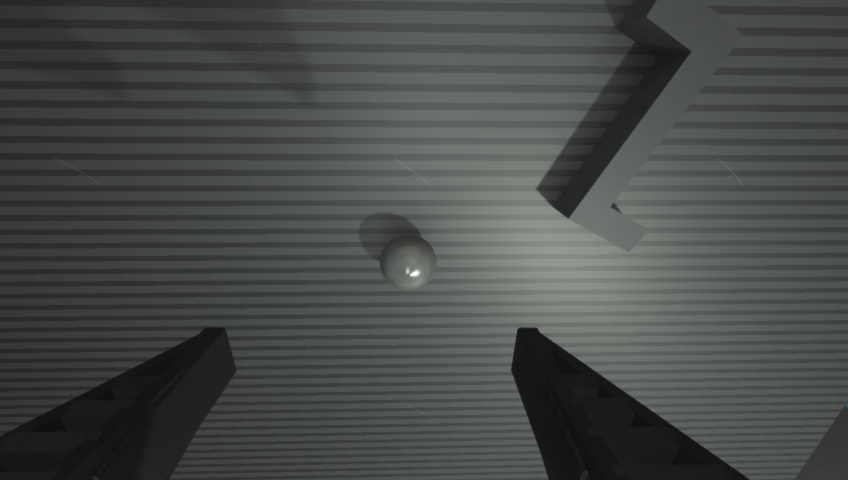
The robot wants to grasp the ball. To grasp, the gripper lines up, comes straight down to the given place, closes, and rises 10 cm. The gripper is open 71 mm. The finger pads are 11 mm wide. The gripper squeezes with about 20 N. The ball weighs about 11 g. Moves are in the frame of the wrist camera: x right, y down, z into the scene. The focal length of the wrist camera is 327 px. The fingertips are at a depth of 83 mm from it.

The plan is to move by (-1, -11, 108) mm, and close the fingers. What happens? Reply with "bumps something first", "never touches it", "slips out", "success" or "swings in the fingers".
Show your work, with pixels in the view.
Open fingertips: (340, 267) and (462, 268)
Their height above the table: 16 mm
Way in: clear.
The fingers overlap it by 17 mm from their tips.
Width at the pads: 31 mm
Once gripped, the pads press on it head-on.
Weight: about 11 g
Center of mass: (408, 262), 4 mm horizontally from the middle of where it's gripped
The pads can hold that.
Answer: success
